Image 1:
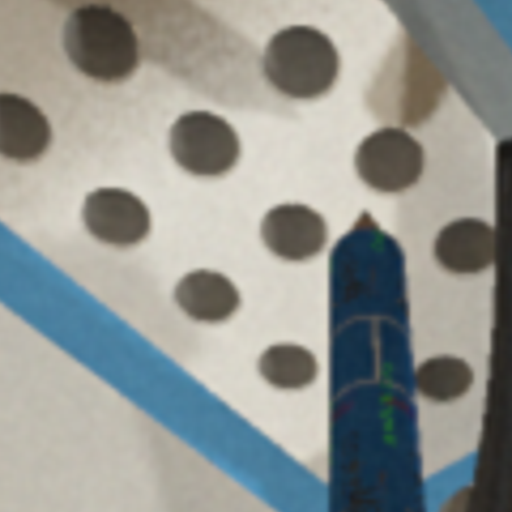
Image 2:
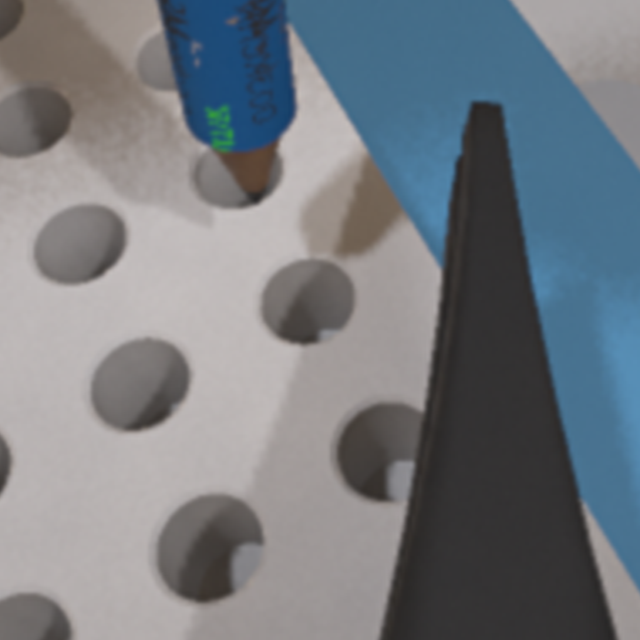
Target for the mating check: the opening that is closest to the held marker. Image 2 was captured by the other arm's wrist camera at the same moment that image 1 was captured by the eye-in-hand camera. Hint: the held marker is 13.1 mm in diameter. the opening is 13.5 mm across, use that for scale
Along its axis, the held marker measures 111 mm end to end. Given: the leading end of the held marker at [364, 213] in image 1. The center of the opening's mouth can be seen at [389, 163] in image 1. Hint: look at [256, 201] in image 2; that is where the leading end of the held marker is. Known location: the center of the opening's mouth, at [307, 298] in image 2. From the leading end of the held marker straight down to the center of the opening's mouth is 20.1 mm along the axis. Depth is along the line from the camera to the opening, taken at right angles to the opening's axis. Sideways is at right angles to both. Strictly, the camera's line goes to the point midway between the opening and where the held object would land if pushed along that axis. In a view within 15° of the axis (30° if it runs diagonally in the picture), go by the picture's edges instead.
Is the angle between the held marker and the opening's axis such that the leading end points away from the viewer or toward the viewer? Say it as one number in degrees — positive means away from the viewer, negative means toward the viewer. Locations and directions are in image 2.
-5.4
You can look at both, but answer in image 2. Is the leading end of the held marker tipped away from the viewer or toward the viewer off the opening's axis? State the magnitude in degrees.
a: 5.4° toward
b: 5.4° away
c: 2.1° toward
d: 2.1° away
a
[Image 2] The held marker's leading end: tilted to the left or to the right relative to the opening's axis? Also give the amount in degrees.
left, 5.5°
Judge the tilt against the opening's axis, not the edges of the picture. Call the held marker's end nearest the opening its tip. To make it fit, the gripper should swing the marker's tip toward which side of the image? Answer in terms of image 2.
Right
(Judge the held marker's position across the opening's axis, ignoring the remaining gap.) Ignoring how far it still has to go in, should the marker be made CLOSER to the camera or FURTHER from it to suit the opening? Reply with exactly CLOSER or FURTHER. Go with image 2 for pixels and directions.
CLOSER
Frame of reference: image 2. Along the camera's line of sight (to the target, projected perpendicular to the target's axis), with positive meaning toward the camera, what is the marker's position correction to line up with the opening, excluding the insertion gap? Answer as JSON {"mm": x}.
{"mm": 4.8}
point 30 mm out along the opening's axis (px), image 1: [389, 261]
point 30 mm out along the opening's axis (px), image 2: [271, 184]
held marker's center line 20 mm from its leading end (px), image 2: [238, 93]
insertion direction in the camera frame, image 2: [0.02, 0.54, 0.84]
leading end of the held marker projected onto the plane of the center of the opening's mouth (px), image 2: [282, 274]
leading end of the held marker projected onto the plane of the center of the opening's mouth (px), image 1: [366, 149]
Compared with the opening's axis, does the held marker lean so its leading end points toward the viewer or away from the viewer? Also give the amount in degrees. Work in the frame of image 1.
away, 7.4°
